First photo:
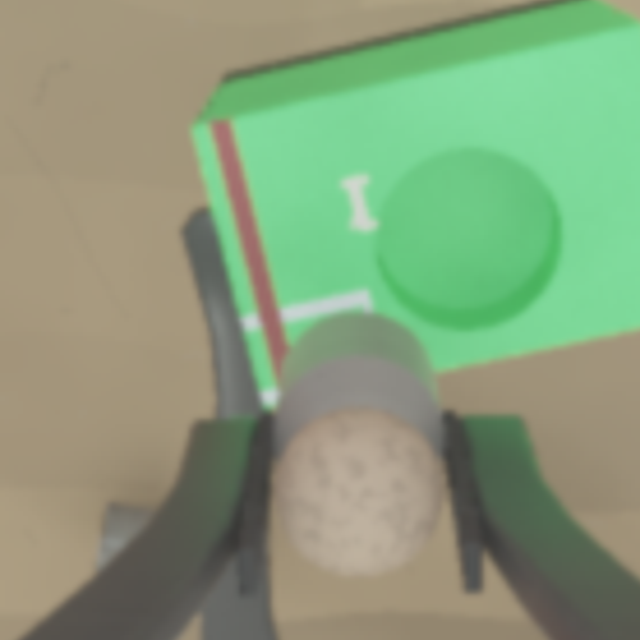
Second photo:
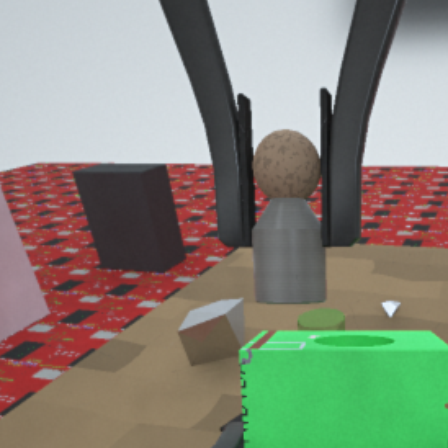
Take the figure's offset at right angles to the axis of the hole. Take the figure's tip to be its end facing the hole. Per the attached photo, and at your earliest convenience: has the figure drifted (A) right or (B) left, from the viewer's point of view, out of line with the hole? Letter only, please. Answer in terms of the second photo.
B
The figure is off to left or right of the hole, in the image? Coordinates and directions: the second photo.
Left
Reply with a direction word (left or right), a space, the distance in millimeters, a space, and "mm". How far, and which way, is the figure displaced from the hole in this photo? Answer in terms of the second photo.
left 16.9 mm
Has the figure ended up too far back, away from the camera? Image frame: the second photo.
No
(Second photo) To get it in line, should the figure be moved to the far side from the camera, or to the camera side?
To the far side from the camera, 10.2 mm.
